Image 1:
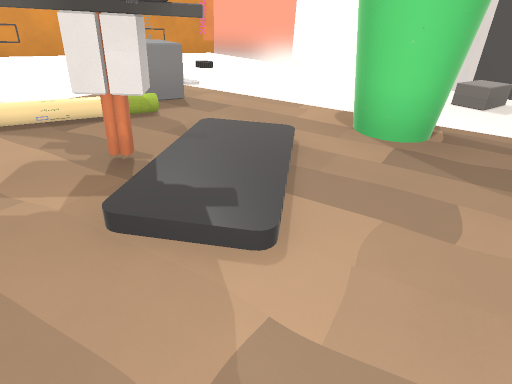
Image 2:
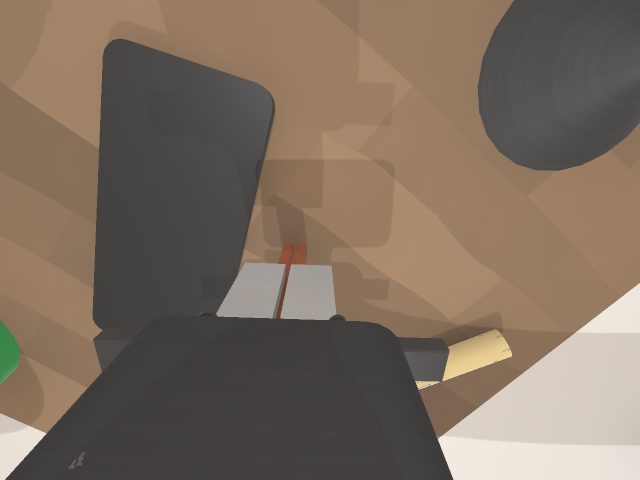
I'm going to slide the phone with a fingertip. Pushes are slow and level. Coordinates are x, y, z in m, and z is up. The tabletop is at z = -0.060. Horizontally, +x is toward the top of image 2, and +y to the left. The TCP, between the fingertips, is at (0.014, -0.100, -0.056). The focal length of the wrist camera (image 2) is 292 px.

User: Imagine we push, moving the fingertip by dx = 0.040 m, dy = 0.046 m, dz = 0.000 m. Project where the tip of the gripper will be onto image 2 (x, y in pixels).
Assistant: (197, 176)

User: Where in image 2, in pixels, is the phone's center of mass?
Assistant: (175, 223)

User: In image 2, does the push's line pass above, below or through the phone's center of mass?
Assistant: Above it

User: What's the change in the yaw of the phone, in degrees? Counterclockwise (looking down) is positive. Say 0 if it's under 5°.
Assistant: 24

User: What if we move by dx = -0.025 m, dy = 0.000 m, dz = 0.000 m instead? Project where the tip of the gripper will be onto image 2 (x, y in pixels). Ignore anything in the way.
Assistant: (296, 294)

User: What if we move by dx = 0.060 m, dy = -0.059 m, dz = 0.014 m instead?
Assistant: (430, 133)
